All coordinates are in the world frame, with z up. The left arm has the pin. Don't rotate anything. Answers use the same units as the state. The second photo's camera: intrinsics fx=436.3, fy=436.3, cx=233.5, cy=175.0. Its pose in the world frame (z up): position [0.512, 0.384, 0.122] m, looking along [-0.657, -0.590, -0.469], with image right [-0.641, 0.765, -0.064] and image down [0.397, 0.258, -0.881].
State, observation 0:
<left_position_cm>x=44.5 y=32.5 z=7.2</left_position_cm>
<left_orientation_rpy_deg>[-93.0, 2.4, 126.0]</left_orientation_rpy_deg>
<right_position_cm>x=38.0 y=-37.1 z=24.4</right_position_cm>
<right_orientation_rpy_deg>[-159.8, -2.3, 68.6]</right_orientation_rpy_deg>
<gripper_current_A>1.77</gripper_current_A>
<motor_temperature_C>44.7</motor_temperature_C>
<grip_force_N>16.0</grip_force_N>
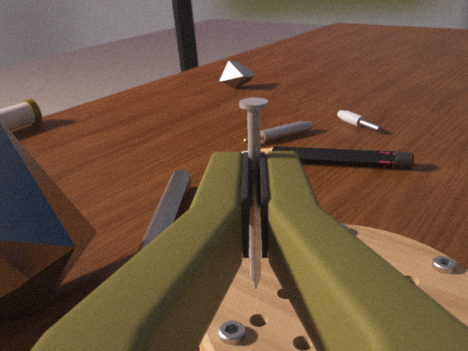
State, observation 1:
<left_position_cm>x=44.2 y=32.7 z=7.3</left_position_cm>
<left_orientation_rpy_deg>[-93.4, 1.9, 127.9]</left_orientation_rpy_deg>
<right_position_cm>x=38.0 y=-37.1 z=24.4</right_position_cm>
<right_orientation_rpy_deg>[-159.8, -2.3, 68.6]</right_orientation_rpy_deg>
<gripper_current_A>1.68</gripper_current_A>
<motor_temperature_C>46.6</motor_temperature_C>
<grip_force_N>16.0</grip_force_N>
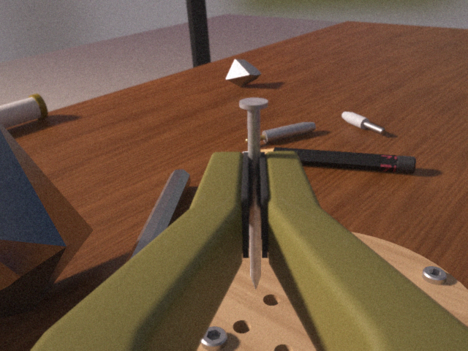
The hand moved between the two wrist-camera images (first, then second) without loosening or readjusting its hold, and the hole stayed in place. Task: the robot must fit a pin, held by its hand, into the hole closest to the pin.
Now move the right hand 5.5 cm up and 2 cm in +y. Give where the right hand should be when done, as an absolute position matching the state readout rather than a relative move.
x=38.0 y=-35.1 z=29.9

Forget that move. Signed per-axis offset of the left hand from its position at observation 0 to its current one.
x=-0.3 y=0.2 z=0.1
